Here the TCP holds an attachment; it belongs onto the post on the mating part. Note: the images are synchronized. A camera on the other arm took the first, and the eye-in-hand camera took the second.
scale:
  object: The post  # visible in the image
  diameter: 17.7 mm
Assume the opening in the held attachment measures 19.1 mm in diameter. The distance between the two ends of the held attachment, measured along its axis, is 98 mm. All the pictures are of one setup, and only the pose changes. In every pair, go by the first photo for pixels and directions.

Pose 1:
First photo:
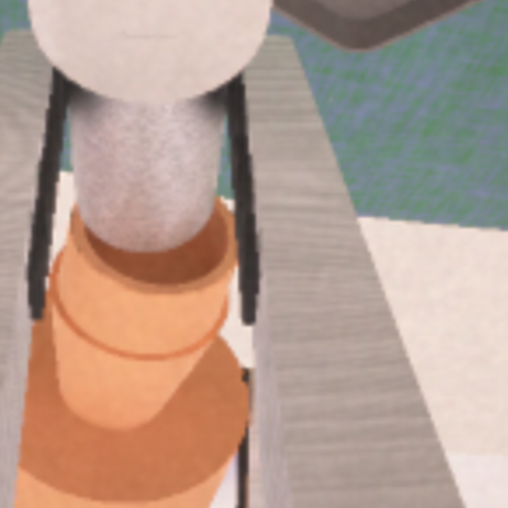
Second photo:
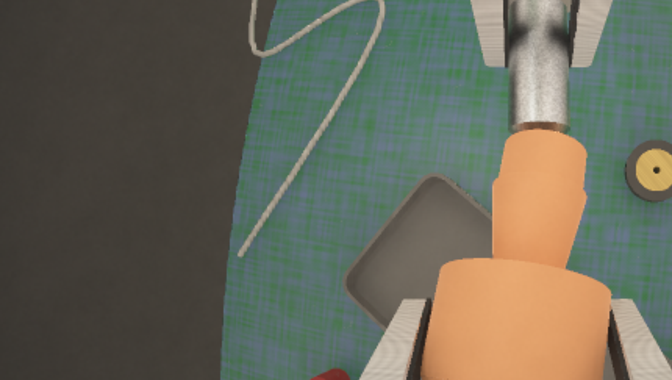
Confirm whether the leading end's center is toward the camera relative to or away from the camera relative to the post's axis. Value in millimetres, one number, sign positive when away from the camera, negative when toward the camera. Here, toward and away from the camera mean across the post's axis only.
-2.3
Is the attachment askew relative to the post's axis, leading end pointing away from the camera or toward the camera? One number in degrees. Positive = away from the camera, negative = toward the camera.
16

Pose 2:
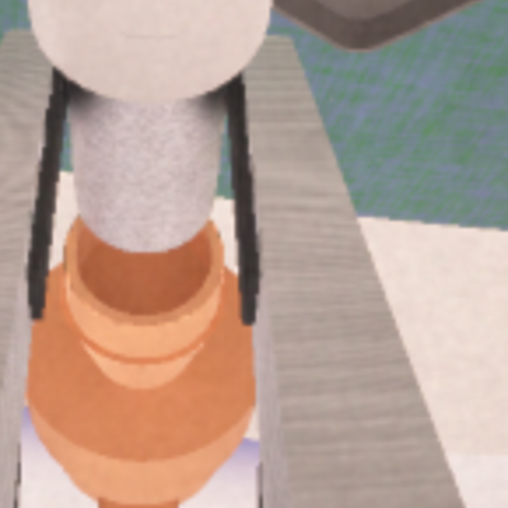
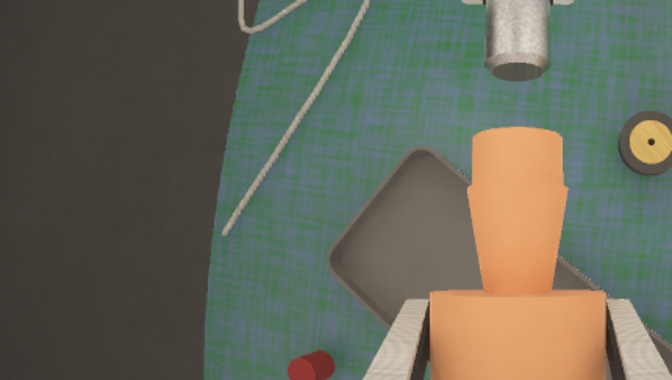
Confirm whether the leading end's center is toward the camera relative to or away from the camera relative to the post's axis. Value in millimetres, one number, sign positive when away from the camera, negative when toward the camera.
0.0
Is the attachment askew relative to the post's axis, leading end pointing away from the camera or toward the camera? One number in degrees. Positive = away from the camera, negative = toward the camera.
0

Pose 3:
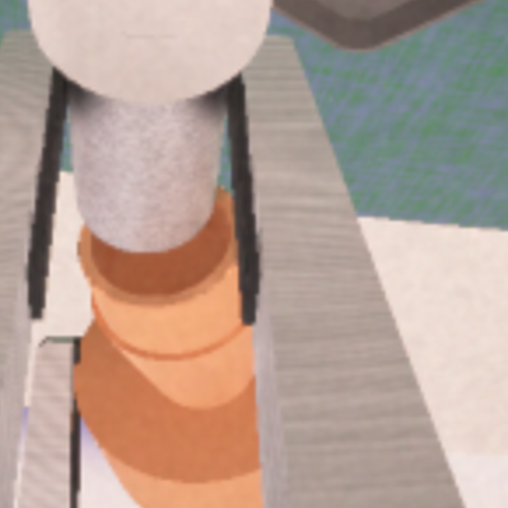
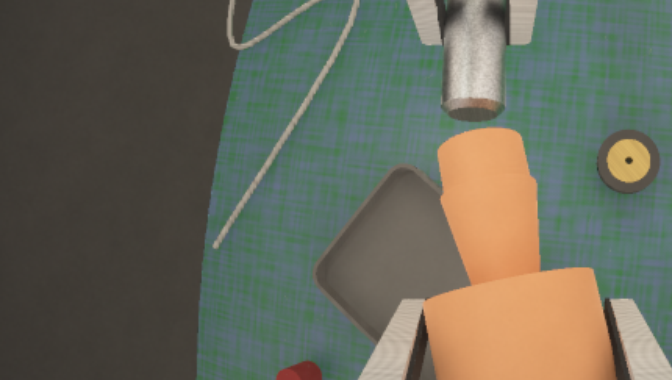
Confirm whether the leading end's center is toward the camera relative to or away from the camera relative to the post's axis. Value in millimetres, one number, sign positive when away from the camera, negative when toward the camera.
-1.3
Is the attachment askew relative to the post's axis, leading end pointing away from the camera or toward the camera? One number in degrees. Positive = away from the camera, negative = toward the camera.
8

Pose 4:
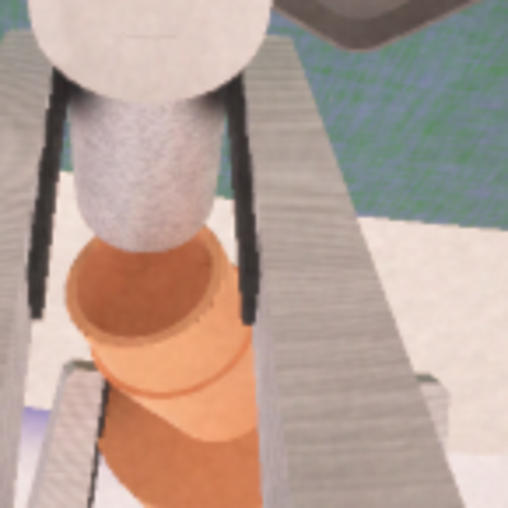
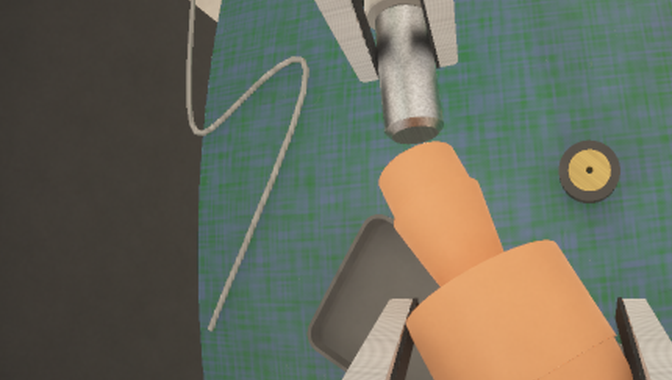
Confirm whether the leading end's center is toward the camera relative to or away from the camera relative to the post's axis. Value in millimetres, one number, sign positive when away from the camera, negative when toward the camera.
-6.1
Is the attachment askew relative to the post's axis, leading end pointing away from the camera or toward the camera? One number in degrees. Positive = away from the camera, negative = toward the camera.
10

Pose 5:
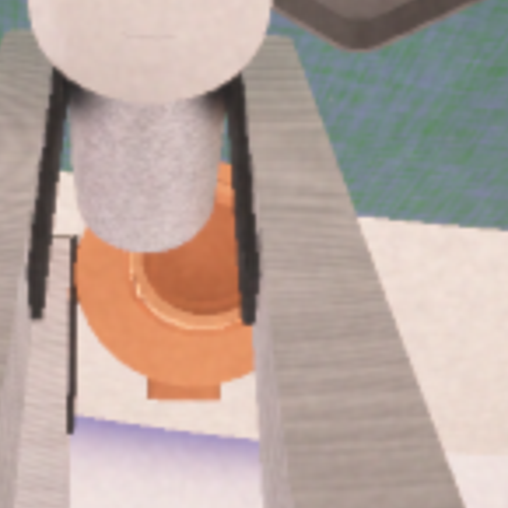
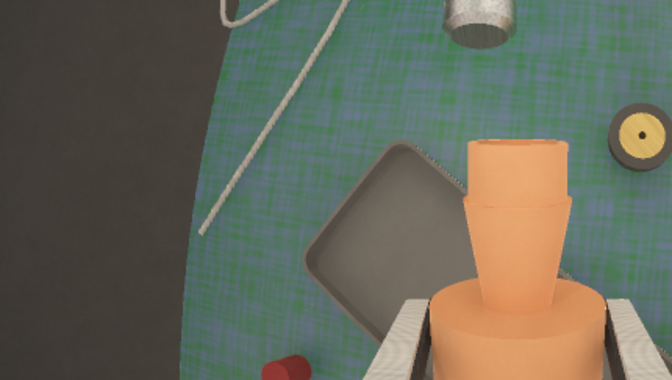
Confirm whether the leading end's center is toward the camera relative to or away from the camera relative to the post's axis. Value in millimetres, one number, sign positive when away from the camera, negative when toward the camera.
4.1
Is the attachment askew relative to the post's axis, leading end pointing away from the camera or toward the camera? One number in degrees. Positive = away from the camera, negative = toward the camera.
-19

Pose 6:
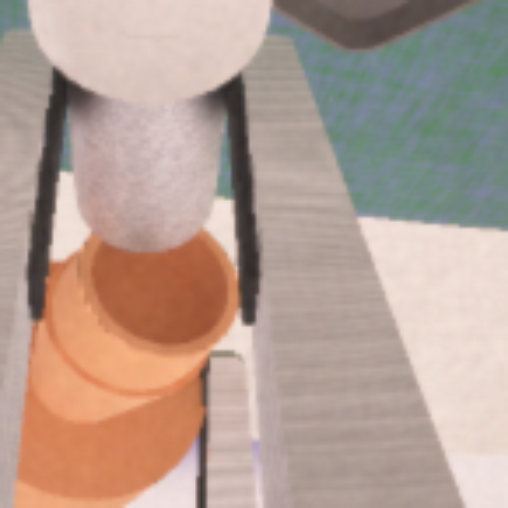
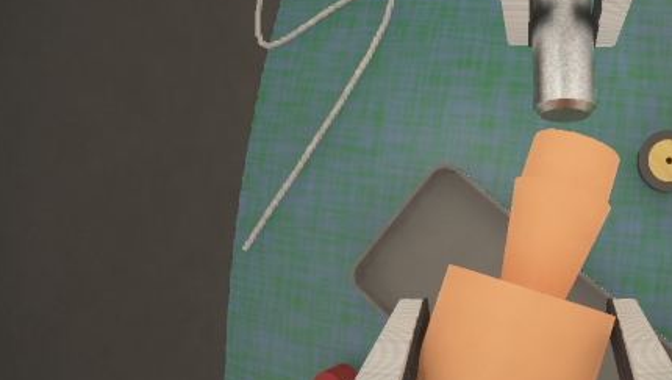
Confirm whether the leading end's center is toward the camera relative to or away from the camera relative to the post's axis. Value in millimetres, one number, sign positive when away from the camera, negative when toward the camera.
-7.0
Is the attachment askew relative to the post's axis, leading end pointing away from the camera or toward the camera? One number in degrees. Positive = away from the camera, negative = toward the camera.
4
